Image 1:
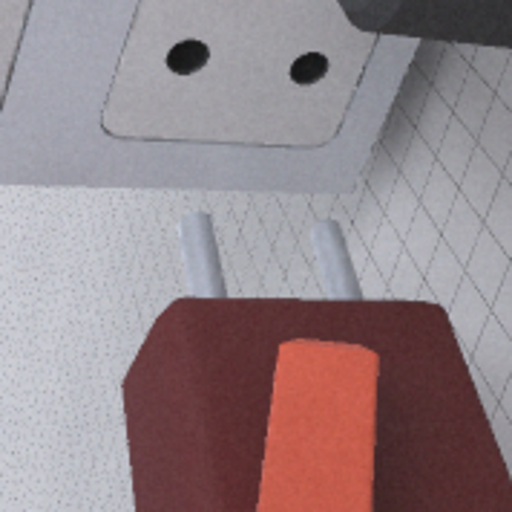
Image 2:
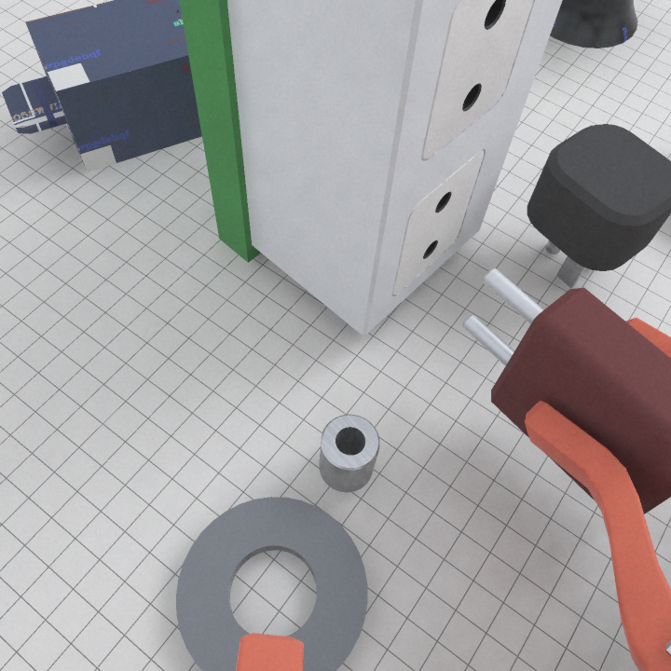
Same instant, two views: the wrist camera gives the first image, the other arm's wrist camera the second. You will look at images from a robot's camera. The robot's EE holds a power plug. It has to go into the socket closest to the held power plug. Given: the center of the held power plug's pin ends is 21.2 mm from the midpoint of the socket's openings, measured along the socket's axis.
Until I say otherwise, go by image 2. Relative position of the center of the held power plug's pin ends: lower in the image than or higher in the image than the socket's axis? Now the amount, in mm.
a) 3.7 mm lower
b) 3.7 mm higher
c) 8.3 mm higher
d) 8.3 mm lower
d
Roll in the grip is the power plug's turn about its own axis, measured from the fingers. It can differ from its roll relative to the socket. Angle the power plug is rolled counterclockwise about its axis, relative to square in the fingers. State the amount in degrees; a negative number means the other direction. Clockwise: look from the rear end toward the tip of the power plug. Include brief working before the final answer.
Across its tip, its midline runs from (471, 302) to (483, 294)
Square in the fingers, that would run from (471, 303) to (483, 292)
So it's rolled about 18° clockwise
=> -18
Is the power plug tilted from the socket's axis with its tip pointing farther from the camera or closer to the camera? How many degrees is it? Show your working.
Tip at (477, 298)
50 mm back along its center line: (645, 447)
If it were straight, that would be at (658, 432)
The difference has a component of 1.9 px closer to the camera
At about 0.57 px/mm, that's 1.9 / 0.57 = 3.3 mm
Its rear end leans asin(3.3 / 50) = 4° that way, so its tip points farther from the camera
=> 4° farther
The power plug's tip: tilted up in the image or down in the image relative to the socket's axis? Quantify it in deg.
5° up
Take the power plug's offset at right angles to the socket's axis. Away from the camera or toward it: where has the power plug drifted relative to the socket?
Toward it
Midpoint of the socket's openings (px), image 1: (250, 63)
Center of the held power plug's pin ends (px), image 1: (261, 223)
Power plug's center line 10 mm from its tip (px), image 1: (277, 288)
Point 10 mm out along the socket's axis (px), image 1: (267, 106)
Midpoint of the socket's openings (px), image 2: (436, 227)
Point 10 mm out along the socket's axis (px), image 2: (467, 248)
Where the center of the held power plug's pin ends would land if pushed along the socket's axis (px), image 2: (411, 249)
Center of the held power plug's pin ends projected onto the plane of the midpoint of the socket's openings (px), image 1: (227, 120)
